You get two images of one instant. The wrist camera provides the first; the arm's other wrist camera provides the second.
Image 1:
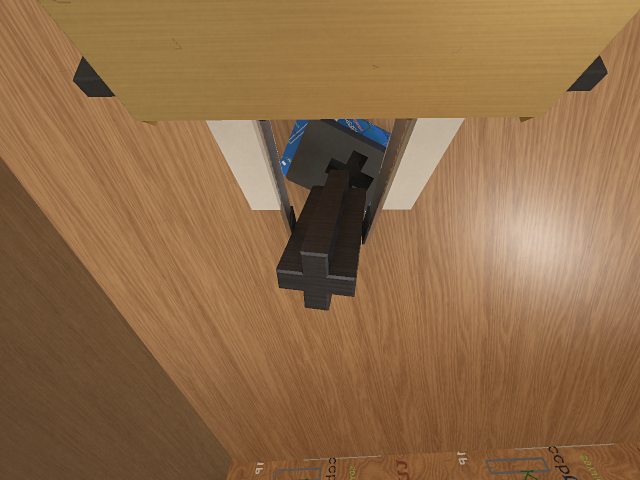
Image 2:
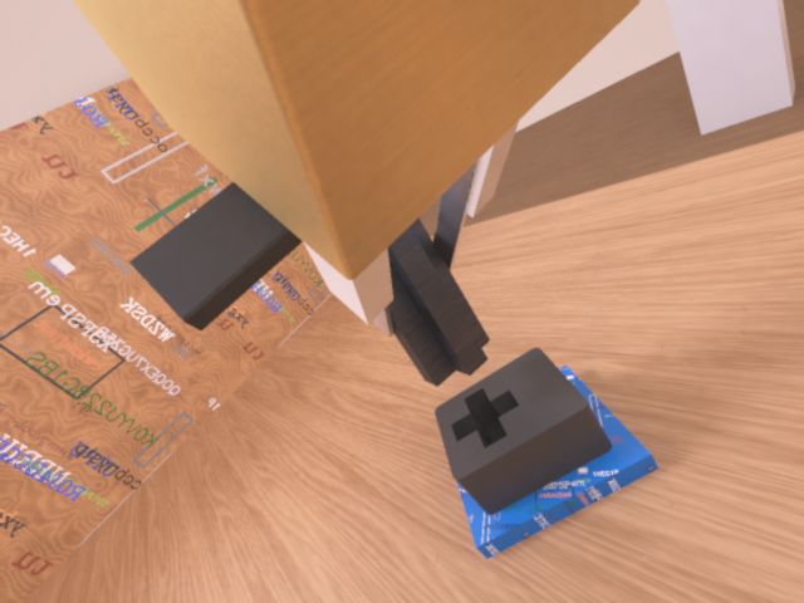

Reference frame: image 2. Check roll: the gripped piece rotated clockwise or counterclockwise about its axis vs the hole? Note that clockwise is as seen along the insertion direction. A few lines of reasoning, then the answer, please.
Across its tip, its midline runs from (433, 384) to (482, 341)
Matched to the hole, that would run from (428, 378) to (489, 344)
So it's rolled about 26° counterclockwise
Final answer: counterclockwise

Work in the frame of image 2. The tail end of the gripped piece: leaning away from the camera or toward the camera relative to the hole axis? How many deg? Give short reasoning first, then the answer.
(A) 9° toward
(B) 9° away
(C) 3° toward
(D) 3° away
If it were straight, the gripped piece would be seen about 55° from end-on
It's seen about 64° from end-on
Its tail end leans 64 - 55 = 9° away from the camera, so its tip points toward the camera
Final answer: B

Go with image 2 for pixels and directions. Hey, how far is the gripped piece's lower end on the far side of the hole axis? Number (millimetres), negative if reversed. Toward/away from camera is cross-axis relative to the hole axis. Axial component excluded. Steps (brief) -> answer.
Image 2: tip at (458, 361), hole at (483, 415)
Image 1: tip at (339, 194), hole at (349, 175)
Let g be the gap along the axis, d the offset away from image 2's camera, and s the offset to the right in image 2
s ≈ 6.7 mm
In image 2 it looks 29.1 mm out along the axis: 0.72 g + 0.69 d - 0.01 s = 29.1
In image 1 it looks 13.0 mm out along the axis: 0.3 g + 0.87 d - 0.39 s = 13.0
Solving: g = 34.8 mm, d = 5.9 mm
Final answer: +5.9
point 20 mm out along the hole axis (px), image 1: (350, 183)
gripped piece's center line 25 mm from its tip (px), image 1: (334, 211)
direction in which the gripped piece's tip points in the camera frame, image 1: [0.18, -0.60, 0.78]
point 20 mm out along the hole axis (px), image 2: (466, 392)
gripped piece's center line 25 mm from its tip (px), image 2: (435, 324)
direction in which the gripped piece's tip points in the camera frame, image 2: [0.52, 0.82, 0.23]
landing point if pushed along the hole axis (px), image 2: (488, 402)
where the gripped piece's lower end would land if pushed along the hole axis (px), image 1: (339, 179)
